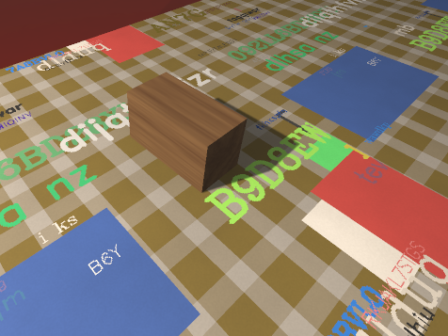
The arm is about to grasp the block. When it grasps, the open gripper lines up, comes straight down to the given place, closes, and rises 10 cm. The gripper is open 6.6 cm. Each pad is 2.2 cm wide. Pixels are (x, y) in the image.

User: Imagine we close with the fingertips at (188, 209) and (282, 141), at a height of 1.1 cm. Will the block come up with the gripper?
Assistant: No.
